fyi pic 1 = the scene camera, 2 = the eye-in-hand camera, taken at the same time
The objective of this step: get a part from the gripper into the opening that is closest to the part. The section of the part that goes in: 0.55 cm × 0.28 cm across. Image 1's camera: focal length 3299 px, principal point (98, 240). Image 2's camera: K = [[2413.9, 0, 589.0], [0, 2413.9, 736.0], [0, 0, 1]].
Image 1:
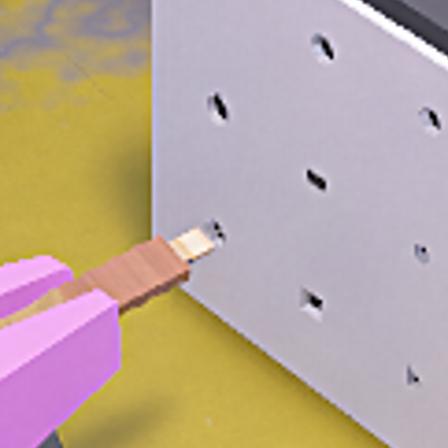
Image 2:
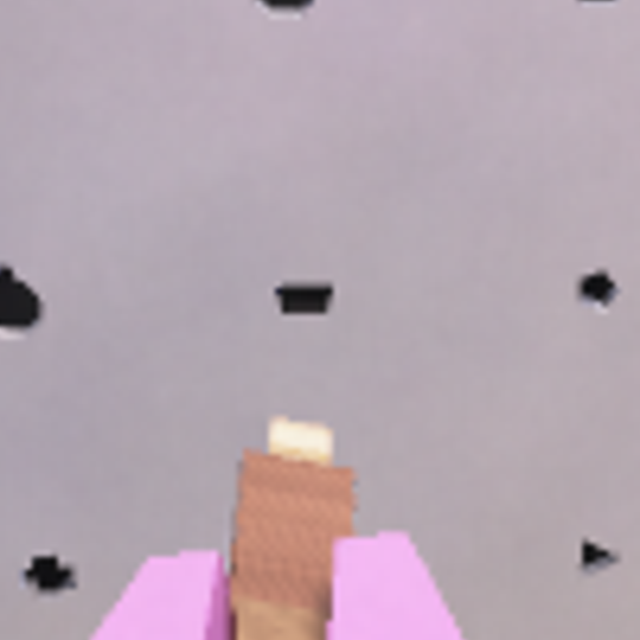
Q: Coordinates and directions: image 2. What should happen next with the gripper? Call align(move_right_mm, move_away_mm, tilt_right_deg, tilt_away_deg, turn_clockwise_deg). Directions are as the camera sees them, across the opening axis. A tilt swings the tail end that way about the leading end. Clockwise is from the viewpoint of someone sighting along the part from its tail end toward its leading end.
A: align(0.0, -0.1, 1, 0, -14)
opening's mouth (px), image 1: (316, 180)
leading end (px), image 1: (204, 240)
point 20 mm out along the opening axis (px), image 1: (239, 222)
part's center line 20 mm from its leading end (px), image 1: (123, 283)
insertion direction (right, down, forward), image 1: [0.77, -0.41, 0.49]
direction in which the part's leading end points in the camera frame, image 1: [0.78, -0.40, 0.48]
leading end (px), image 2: (299, 436)
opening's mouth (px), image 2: (304, 299)
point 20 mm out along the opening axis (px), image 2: (301, 390)
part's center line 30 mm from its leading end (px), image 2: (288, 612)
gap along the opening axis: 28.8 mm
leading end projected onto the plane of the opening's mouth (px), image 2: (304, 300)
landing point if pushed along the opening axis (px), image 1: (316, 181)
